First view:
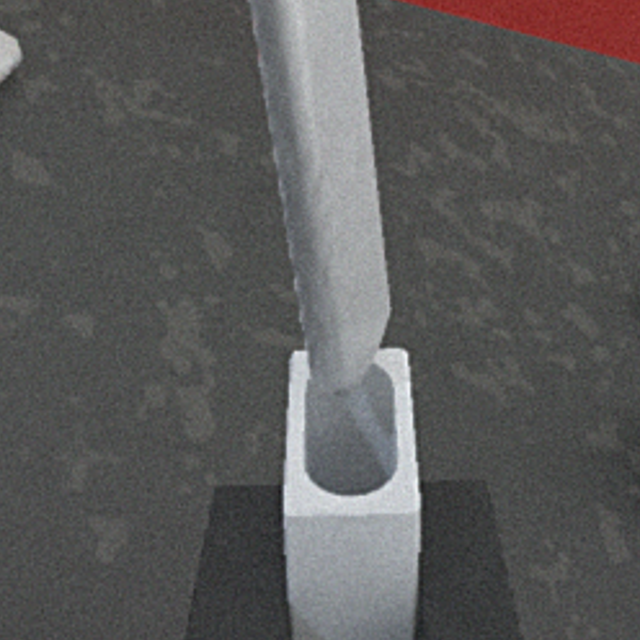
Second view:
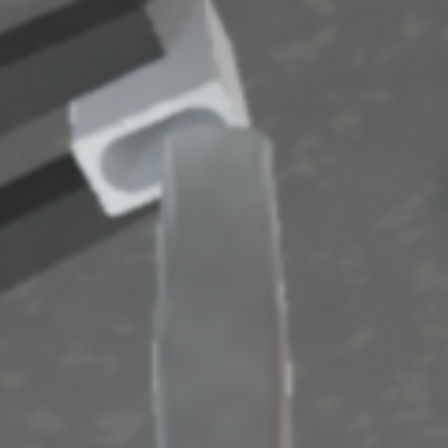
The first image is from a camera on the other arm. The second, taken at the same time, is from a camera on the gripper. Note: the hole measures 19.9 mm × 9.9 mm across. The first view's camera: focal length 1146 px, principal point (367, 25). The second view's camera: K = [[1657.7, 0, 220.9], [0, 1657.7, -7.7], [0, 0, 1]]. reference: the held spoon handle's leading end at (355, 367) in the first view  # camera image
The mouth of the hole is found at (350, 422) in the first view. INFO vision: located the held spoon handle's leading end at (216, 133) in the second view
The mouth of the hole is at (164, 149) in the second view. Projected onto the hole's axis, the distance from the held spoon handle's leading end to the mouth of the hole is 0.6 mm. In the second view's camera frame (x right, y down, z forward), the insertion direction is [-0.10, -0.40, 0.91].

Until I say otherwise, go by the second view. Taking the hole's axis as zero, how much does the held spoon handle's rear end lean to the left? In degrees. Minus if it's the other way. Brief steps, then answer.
Leading end at (216, 133)
50 mm back along its center line: (220, 318)
If it were straight, that would be at (256, 340)
The difference has a component of 32.3 px to the left
At about 8.65 px/mm, that's 32.3 / 8.65 = 3.7 mm
Its rear end leans asin(3.7 / 50) = 4° that way, so its leading end points to the right
Final answer: 4
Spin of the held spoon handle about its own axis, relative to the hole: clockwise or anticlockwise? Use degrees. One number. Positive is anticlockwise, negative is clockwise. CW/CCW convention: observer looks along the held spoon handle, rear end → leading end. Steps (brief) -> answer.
Across its leading end, its midline runs from (184, 133) to (247, 133)
Matched to the hole, that would run from (187, 145) to (245, 122)
So it's rolled about 24° clockwise
Final answer: -24
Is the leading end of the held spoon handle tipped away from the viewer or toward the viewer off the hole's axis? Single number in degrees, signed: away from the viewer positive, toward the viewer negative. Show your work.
Leading end at (216, 133)
50 mm back along its center line: (220, 318)
If it were straight, that would be at (256, 340)
The difference has a component of 25.8 px toward the viewer
At about 7.16 px/mm, that's 25.8 / 7.16 = 3.6 mm
Its rear end leans asin(3.6 / 50) = 4° that way, so its leading end points away from the viewer
Final answer: 4
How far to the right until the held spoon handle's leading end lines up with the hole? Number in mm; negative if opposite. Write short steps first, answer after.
Leading end at (216, 133), hole at (164, 149)
Gap along the axis ≈ 0.6 mm
Pushed straight in, it lands at (216, 132)
Its miss has a component of 53.8 px to the right
Scale that way ≈ 6.95 px/mm
Offset = 53.8 / 6.95 = 7.7 mm
Final answer: -7.7
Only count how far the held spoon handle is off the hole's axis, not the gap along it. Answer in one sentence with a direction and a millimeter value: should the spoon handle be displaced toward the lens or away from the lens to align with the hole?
It should be displaced 1.5 mm away from the lens.
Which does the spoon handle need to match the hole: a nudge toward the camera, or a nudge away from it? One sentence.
It needs a nudge away from the camera.
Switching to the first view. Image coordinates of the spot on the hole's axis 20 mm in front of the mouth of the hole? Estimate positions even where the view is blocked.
(347, 272)
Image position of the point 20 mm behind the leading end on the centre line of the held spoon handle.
(336, 228)
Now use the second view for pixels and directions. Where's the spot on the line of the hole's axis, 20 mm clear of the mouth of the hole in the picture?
(174, 223)
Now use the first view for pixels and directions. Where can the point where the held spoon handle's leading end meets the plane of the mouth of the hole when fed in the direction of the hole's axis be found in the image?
(355, 370)
